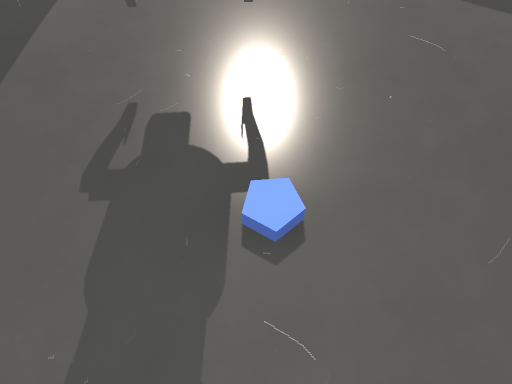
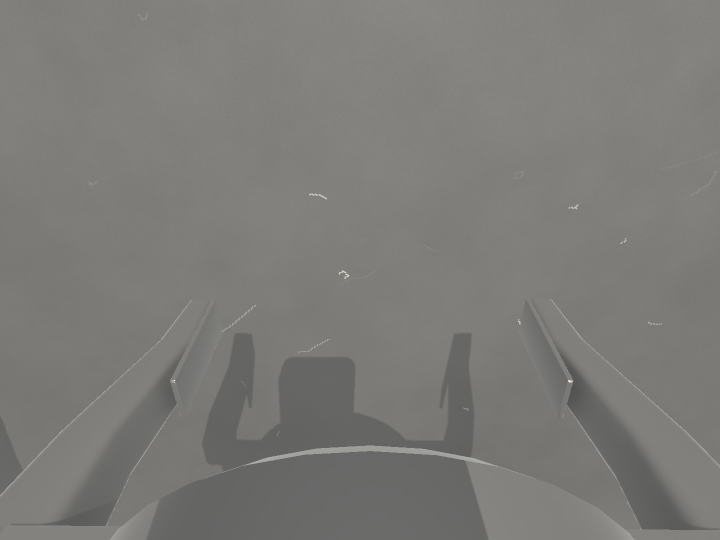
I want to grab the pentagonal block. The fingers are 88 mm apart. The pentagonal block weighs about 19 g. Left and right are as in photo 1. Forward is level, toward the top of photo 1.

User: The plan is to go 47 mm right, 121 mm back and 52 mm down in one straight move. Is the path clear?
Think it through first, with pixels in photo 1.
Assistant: Path of the gripper's tip: (190, 0) to (247, 154)
Height above the table: 60 mm to 8 mm
Nothing is in the way.
Answer: Yes.
